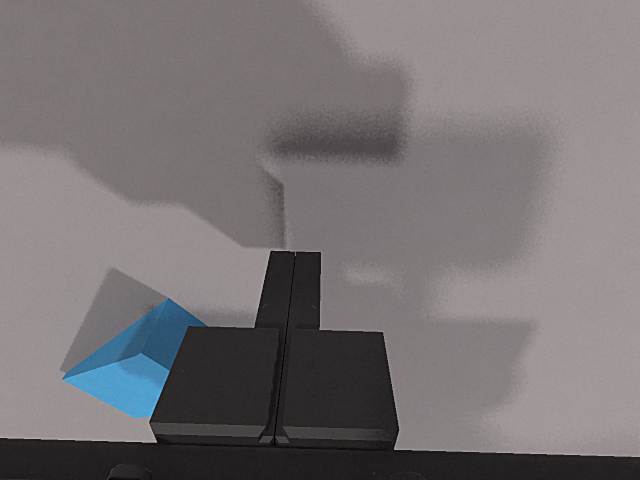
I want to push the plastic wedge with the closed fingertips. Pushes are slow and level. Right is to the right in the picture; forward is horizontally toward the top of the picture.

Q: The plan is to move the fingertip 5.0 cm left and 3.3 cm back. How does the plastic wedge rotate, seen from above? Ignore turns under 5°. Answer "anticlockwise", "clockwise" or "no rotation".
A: anticlockwise

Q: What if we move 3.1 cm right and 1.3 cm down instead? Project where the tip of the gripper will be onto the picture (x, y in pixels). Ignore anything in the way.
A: (412, 252)

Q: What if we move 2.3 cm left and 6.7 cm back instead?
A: (237, 428)

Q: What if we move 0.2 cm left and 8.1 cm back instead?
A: (298, 448)

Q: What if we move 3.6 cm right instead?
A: (442, 283)
